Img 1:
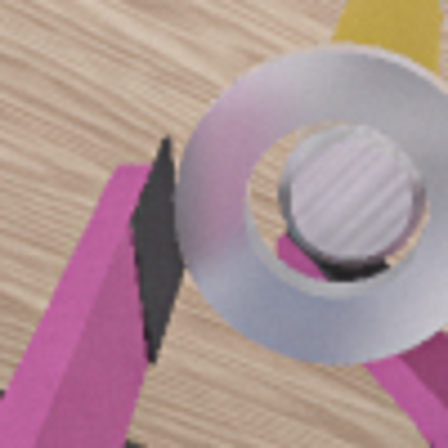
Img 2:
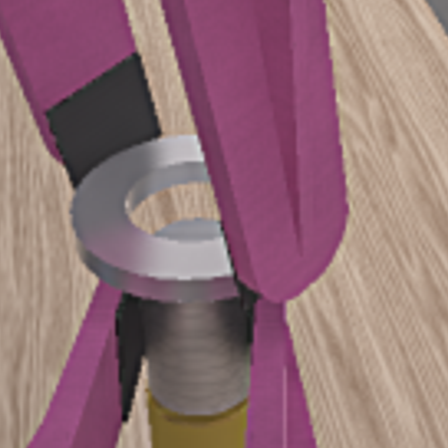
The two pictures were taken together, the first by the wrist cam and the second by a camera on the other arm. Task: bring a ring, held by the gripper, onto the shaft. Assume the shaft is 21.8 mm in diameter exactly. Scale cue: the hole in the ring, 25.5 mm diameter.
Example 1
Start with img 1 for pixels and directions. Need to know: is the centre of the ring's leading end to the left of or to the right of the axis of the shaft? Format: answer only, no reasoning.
Left
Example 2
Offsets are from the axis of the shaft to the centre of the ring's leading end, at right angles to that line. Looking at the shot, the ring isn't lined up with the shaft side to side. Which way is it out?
Left
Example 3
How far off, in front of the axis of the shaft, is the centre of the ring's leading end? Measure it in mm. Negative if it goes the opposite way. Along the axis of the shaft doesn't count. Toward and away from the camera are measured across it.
1.7
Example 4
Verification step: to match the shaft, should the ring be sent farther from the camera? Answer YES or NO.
YES
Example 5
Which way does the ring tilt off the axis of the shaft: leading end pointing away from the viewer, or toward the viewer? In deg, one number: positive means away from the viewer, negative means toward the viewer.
0
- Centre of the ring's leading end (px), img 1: (339, 197)
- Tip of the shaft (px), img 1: (350, 200)
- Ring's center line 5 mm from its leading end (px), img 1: (335, 209)
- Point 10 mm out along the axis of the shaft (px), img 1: (344, 226)
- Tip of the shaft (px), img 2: (194, 247)
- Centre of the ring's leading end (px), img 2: (197, 221)
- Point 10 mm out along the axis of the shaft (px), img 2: (191, 202)
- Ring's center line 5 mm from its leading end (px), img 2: (196, 199)
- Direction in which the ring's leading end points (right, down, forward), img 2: [0.00, 0.88, 0.47]
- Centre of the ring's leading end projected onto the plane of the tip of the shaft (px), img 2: (198, 239)
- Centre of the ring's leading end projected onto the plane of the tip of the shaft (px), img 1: (342, 187)
